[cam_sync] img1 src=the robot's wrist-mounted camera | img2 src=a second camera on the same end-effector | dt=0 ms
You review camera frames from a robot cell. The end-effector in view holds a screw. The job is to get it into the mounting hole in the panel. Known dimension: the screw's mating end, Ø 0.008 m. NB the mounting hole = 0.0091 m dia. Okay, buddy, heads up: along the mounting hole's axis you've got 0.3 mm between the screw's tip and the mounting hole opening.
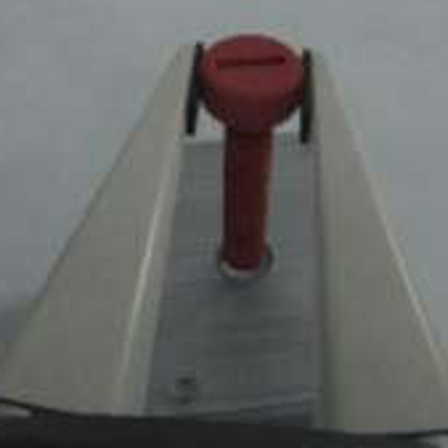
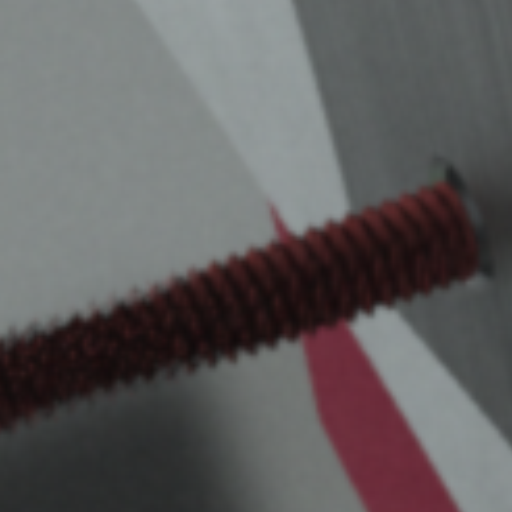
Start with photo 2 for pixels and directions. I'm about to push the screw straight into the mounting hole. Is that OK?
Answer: Yes. It's lined up and straight, so guide it straight in.
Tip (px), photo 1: (243, 256)
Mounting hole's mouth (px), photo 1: (243, 256)
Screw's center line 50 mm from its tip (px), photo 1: (251, 76)
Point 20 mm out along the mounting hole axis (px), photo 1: (242, 196)
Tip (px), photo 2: (458, 229)
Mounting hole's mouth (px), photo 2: (460, 225)
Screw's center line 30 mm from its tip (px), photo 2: (75, 359)
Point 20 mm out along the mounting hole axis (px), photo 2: (211, 320)
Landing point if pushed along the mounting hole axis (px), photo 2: (461, 228)
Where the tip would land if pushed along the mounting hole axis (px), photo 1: (243, 257)
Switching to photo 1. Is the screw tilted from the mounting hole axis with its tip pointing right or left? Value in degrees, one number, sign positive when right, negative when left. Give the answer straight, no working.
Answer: -2
